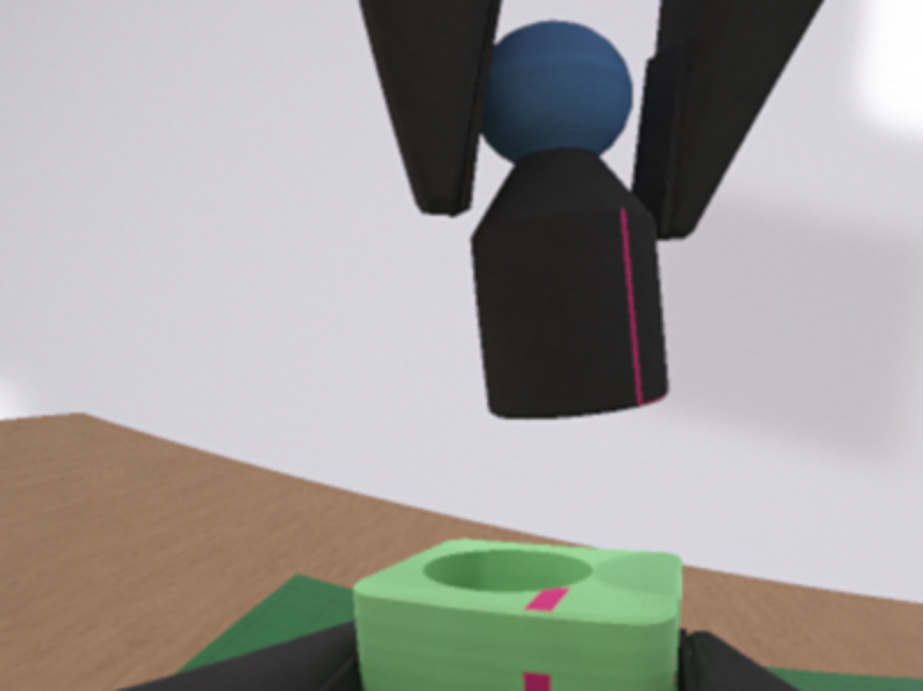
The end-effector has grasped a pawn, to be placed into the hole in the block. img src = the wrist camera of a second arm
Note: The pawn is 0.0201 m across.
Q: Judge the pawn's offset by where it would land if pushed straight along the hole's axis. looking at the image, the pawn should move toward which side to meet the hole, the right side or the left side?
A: the left side
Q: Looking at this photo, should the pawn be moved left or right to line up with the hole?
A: It should be moved left.
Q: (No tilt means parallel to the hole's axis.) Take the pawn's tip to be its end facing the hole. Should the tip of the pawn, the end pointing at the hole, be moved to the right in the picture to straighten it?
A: No
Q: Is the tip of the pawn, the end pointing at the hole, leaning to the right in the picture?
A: Yes
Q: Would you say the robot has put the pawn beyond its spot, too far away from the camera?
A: No
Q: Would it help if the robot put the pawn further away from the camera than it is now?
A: Yes
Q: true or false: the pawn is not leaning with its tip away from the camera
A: false
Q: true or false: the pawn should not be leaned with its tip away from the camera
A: true
